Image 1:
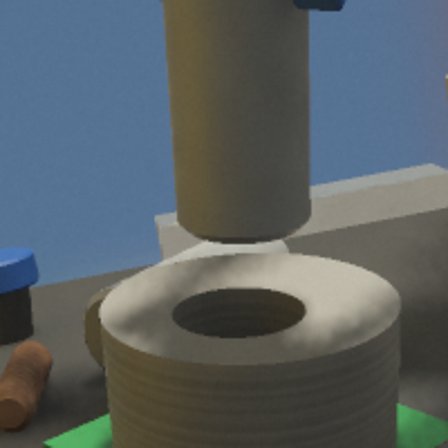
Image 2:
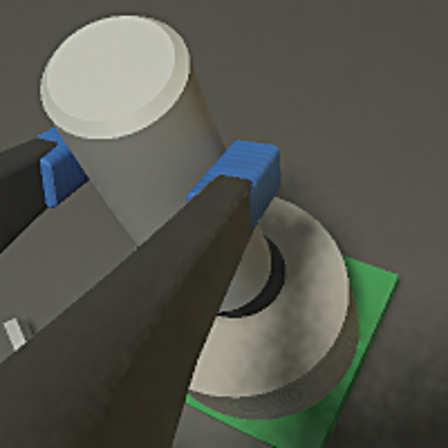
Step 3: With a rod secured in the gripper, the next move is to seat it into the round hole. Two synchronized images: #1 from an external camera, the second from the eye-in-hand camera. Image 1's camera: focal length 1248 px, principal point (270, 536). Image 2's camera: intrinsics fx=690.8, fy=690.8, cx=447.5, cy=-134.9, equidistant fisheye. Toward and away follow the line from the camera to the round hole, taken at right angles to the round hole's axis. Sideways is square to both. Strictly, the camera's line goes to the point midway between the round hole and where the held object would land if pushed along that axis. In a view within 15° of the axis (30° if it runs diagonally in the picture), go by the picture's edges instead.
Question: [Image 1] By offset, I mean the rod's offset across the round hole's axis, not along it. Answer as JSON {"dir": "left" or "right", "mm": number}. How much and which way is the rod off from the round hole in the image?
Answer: {"dir": "right", "mm": 1.8}
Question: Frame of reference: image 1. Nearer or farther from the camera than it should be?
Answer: farther
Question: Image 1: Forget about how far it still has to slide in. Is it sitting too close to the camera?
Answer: No
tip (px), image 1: (244, 225)
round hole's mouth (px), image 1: (238, 311)
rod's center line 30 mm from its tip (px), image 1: (238, 71)
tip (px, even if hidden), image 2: (219, 266)
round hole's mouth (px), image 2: (235, 272)
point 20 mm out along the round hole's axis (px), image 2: (217, 241)
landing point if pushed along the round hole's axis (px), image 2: (235, 289)
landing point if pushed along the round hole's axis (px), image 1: (247, 302)
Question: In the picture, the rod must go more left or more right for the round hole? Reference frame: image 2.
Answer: More right
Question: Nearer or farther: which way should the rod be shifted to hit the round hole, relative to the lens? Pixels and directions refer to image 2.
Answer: Farther
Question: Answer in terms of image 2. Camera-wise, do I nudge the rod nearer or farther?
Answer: farther
